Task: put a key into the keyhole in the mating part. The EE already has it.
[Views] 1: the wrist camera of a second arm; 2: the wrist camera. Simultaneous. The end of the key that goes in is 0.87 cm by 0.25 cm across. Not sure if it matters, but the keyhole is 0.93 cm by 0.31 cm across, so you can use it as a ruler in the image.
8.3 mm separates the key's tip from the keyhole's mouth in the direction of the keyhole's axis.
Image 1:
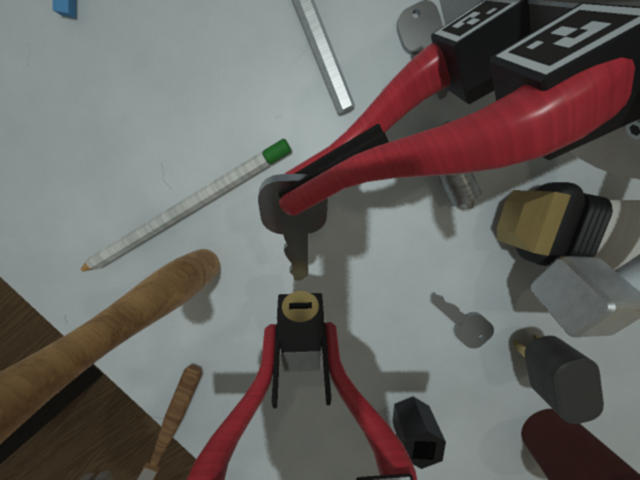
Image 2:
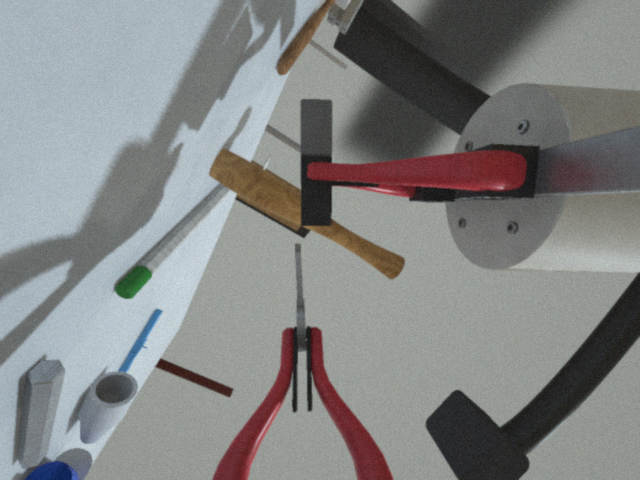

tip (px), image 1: [297, 278]
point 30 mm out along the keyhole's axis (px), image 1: [299, 253]
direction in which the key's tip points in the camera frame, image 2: [-0.04, -0.99, -0.13]
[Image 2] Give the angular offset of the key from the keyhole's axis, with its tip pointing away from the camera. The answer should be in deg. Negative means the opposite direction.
-1.0
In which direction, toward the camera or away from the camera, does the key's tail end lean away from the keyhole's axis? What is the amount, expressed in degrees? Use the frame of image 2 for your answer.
away, 1.0°
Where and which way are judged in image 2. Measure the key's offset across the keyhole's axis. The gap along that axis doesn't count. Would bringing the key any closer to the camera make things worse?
No
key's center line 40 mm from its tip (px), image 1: [293, 196]
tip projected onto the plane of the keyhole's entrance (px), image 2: [297, 224]
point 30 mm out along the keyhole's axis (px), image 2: [315, 293]
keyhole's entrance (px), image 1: [300, 305]
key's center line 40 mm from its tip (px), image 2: [301, 331]
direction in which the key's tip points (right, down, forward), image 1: [-0.02, 0.71, 0.70]
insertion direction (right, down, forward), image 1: [-0.04, 0.74, 0.67]
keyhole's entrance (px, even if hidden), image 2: [315, 224]
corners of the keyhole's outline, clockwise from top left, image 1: [288, 302], [311, 302], [312, 308], [288, 309]
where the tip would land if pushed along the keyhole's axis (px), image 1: [297, 290]
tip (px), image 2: [297, 243]
